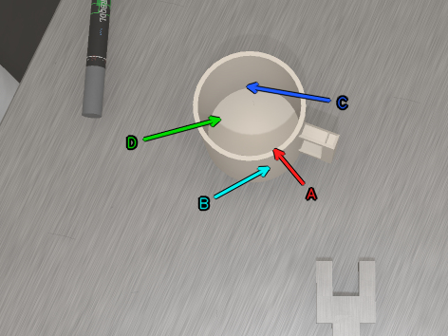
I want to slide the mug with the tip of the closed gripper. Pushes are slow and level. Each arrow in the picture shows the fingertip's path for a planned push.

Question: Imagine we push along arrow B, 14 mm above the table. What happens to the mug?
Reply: It slides, and turns counterclockwise by about 20° (seen from above).
